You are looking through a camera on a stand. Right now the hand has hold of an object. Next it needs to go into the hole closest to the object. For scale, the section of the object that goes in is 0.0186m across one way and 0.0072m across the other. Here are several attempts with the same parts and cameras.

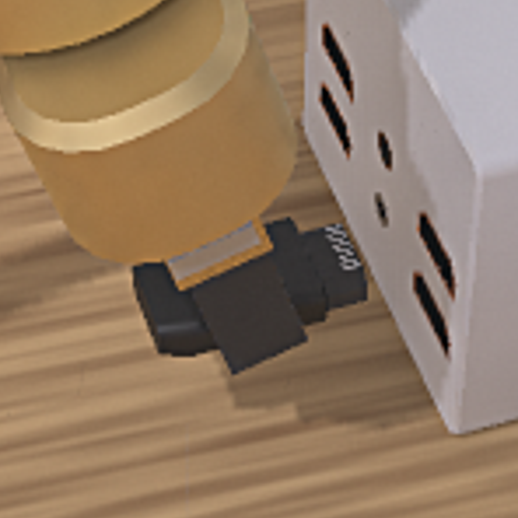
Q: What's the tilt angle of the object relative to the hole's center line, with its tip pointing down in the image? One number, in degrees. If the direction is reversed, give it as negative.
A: -1
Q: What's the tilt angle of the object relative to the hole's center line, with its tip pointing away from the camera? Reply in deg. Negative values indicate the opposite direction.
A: -1
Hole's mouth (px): [436, 251]
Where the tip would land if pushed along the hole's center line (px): [437, 235]
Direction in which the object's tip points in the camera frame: [0.96, -0.21, 0.20]

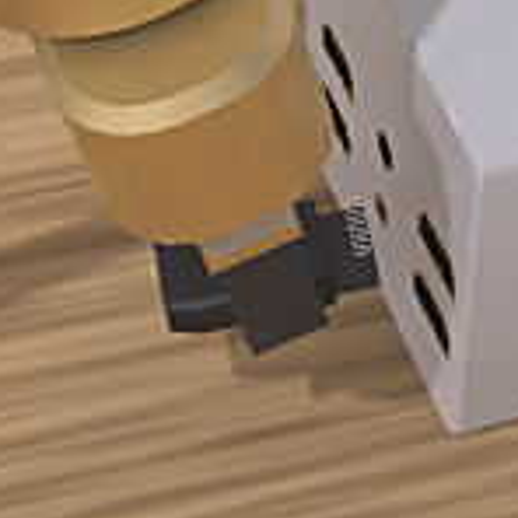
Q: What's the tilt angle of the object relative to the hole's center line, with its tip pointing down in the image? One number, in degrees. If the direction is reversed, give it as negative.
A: 1
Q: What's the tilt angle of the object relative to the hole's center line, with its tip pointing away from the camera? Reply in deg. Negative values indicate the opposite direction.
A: -13
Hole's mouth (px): [436, 251]
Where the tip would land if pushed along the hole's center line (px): [430, 226]
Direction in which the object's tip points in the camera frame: [0.98, -0.22, -0.01]

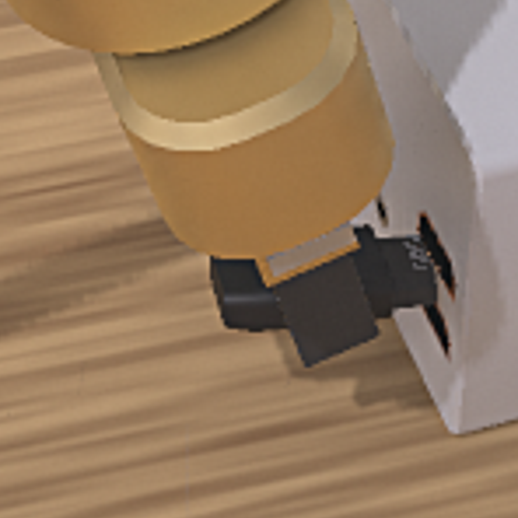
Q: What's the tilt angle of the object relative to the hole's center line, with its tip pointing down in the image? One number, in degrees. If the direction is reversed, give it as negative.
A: 8
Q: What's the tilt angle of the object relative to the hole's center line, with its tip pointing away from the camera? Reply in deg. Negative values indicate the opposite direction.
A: -4
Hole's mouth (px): [436, 251]
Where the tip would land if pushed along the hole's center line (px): [435, 262]
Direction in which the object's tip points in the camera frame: [0.99, -0.08, 0.13]

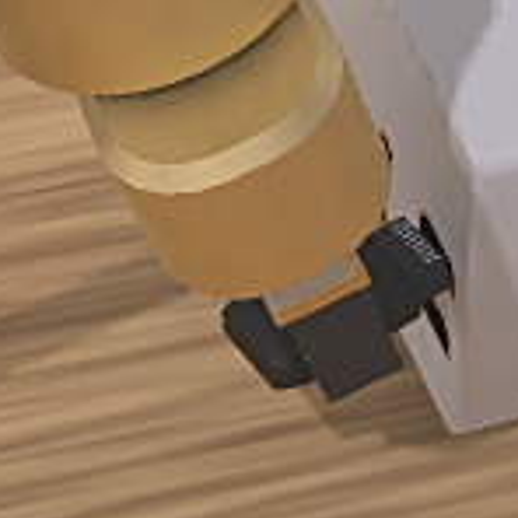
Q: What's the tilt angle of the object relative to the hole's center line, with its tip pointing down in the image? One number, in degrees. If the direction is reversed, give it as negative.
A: -15
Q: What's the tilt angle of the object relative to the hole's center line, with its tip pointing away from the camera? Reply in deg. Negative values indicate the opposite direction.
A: 8
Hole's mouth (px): [436, 251]
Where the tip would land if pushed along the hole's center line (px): [437, 244]
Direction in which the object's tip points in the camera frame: [0.83, -0.40, 0.39]

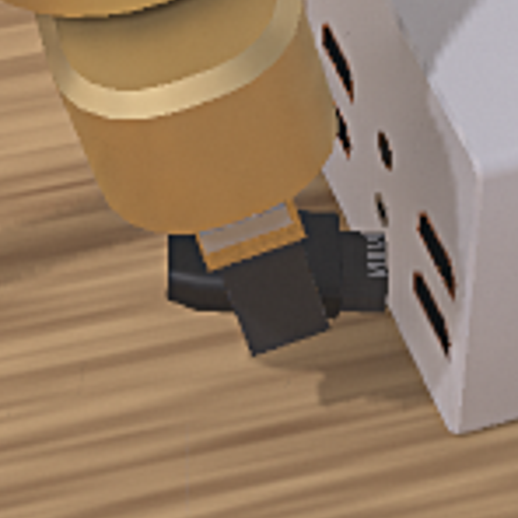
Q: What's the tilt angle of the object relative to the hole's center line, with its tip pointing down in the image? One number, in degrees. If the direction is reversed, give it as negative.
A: 17
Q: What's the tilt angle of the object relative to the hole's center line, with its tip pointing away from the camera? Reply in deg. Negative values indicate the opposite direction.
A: -8
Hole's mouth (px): [436, 251]
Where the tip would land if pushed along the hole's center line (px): [444, 253]
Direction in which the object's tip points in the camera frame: [1.00, 0.07, 0.03]

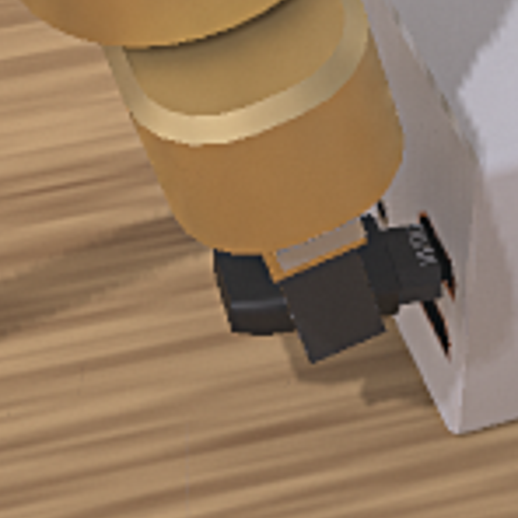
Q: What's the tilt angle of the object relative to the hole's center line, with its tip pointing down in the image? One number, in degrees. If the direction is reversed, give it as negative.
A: 4
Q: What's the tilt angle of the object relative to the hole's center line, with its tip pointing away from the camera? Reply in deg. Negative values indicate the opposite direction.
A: -4
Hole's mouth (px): [436, 251]
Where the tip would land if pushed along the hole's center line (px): [435, 254]
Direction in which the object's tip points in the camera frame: [0.98, -0.14, 0.14]
